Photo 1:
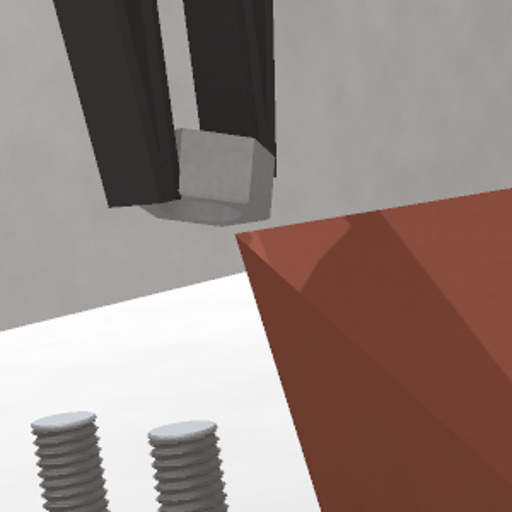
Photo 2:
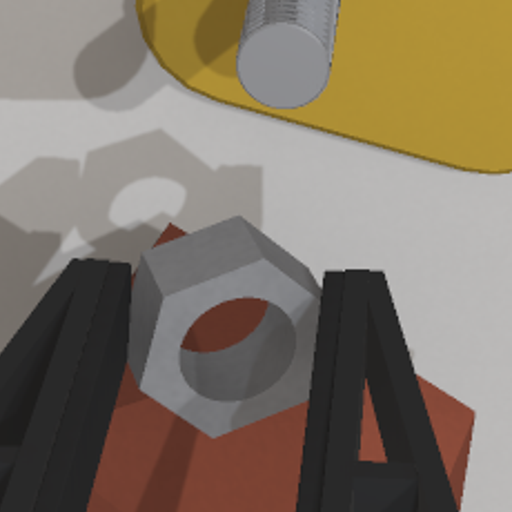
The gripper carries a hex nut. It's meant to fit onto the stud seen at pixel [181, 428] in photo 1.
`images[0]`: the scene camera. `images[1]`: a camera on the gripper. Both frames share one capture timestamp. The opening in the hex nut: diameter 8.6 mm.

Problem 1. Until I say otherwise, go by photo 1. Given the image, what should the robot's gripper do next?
Swing the hex nut's tail end 13° to the left and 17° toward the viewer, pivoting on its leading end. Shift the hex nut 5 mm to the left and 8 mm away from the viewer. Then push it straight on.

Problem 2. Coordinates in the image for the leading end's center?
[200, 211]

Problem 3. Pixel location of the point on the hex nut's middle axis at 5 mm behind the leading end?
[204, 164]

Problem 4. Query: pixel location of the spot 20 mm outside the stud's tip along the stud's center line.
[156, 247]

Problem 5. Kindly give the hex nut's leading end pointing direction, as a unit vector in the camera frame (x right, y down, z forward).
[-0.08, 0.98, -0.15]

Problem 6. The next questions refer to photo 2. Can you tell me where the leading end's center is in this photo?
[213, 302]

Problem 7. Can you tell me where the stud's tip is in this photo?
[282, 67]

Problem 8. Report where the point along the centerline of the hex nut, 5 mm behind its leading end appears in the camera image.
[231, 337]

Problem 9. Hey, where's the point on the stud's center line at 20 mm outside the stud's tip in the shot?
[261, 177]

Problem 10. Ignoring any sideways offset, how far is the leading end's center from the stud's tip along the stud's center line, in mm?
24 mm

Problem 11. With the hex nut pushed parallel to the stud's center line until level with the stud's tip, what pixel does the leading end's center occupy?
[243, 159]

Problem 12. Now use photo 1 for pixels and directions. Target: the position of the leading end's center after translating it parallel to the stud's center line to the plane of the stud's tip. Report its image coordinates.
[230, 434]

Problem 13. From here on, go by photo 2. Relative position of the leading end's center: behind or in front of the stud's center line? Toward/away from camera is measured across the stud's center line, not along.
behind

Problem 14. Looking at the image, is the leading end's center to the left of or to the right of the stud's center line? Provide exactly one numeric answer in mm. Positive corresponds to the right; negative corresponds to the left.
-2

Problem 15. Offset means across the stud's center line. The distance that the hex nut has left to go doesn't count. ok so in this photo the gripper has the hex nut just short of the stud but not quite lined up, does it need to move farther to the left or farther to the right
farther to the right
